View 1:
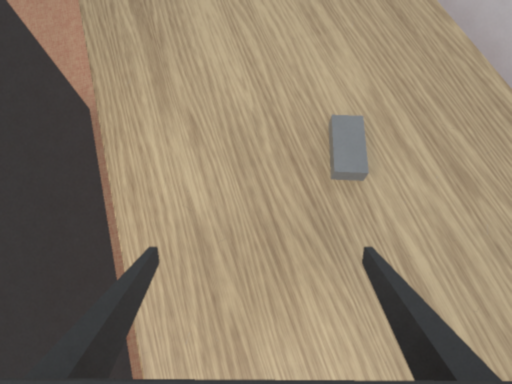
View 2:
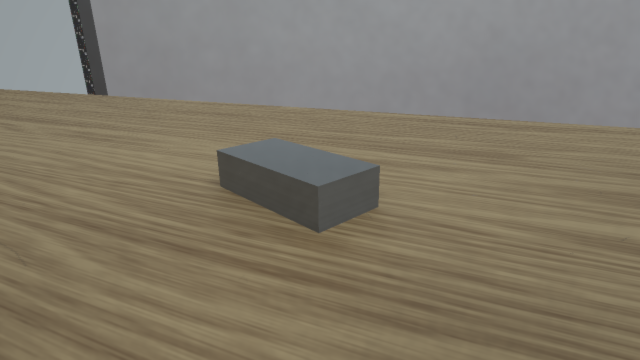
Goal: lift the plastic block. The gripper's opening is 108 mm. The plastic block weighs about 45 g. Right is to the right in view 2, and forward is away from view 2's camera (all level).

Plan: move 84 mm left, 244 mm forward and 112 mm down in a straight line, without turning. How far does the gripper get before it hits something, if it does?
All the way
